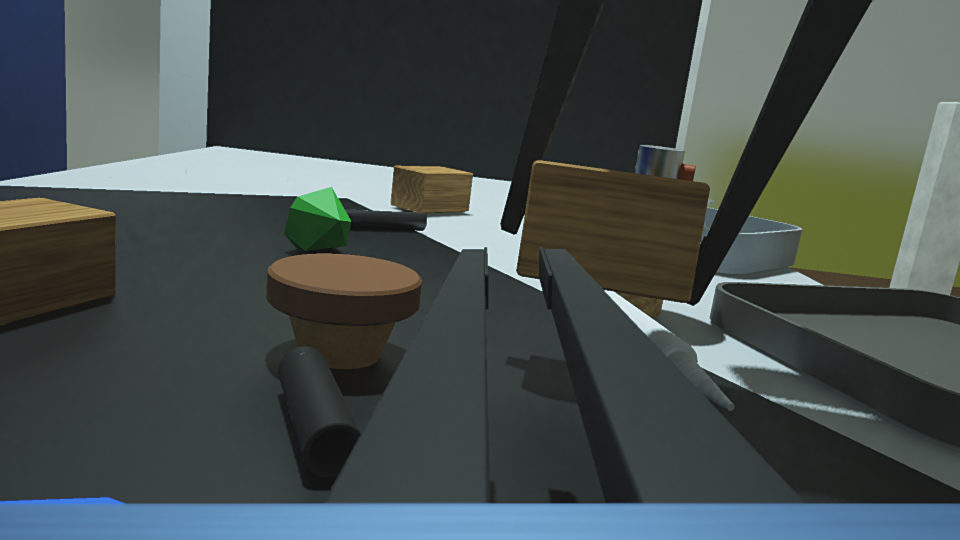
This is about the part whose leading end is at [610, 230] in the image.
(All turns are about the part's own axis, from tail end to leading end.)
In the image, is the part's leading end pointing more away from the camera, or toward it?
Toward

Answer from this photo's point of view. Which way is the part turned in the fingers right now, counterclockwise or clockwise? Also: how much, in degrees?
13° counterclockwise

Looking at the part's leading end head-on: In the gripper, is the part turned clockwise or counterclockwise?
Counterclockwise
